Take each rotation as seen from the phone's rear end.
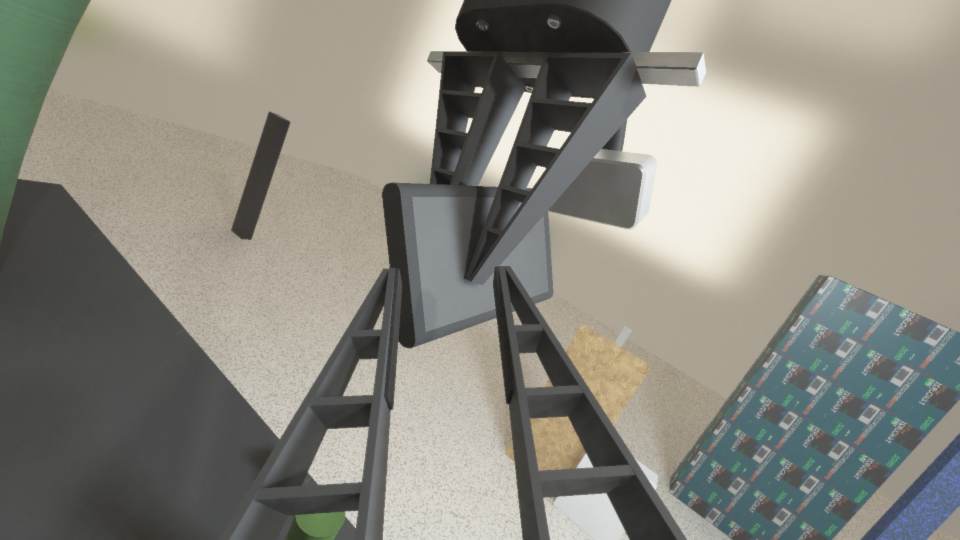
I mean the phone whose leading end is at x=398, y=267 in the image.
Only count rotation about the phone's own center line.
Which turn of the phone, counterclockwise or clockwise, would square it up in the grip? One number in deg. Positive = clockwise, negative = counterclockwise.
-19
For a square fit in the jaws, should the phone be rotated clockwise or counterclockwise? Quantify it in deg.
counterclockwise, 19°
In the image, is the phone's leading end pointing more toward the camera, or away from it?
toward
